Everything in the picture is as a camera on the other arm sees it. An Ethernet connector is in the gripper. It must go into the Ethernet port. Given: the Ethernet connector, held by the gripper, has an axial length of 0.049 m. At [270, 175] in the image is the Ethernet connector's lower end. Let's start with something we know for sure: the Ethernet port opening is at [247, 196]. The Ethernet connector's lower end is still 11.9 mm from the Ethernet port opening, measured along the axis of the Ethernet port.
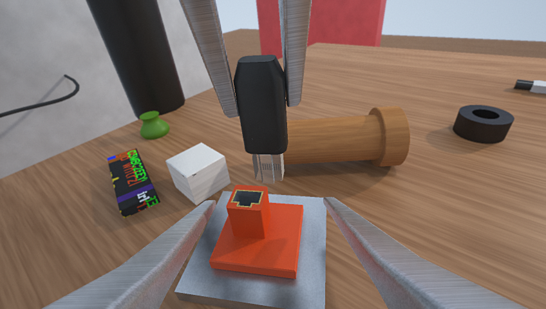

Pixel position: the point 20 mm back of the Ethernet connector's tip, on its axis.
[265, 136]
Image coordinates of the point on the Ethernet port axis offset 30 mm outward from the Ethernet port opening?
[237, 142]
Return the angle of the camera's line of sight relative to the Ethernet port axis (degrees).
47.0
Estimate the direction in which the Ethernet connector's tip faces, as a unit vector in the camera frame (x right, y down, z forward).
[0.08, 0.82, 0.57]
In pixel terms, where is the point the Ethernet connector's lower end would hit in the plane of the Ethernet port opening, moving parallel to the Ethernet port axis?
[272, 195]
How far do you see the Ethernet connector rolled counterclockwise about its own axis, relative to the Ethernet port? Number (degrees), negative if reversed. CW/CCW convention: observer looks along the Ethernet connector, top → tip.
1.4
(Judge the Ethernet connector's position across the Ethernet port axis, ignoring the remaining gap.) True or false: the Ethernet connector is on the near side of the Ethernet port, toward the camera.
True
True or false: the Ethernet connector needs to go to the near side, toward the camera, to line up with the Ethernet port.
False
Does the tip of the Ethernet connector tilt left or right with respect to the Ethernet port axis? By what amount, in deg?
0.0 degrees
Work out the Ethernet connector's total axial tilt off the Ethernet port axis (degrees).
0.0
